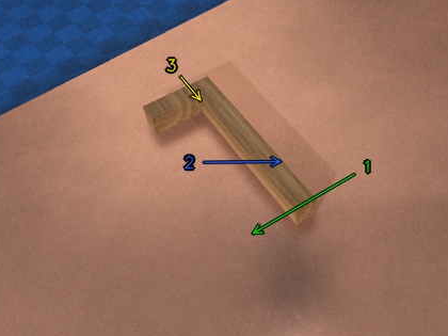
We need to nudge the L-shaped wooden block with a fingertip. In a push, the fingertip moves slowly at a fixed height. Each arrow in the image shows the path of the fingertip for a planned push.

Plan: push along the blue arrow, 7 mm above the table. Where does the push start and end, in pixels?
From (204, 162) to (280, 161)

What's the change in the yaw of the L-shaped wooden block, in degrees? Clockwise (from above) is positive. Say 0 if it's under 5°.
-16
